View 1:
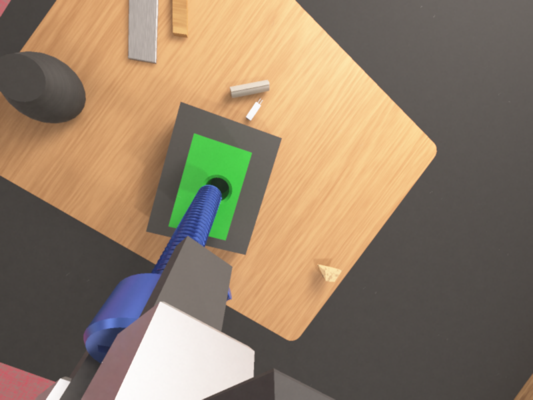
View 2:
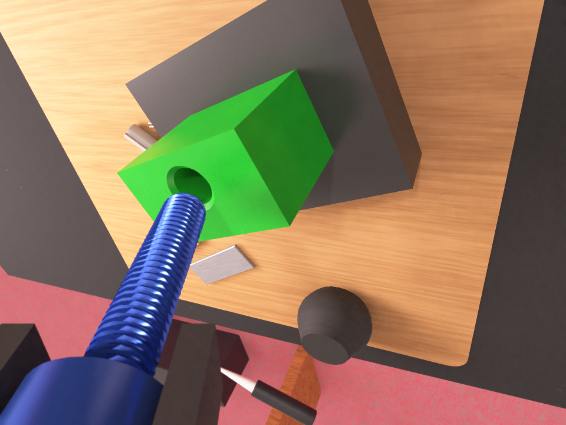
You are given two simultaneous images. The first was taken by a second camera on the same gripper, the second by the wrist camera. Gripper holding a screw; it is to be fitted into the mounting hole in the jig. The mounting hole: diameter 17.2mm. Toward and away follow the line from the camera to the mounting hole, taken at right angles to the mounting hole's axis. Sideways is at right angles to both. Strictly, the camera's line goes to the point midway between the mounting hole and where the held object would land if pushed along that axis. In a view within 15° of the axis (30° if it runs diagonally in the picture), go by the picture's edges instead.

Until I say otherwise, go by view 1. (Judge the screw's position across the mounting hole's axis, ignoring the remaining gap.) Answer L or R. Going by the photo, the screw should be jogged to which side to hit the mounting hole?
R

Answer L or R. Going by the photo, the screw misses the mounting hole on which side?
L

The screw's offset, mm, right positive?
-4 mm

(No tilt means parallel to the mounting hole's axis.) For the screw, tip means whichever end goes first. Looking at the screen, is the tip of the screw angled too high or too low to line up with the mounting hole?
Too high

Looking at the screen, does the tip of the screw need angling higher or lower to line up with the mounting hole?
Lower

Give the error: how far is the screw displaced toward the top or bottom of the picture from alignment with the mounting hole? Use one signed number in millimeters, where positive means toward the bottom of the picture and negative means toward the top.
+2 mm

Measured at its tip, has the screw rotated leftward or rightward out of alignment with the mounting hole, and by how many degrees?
Rightward, 9°
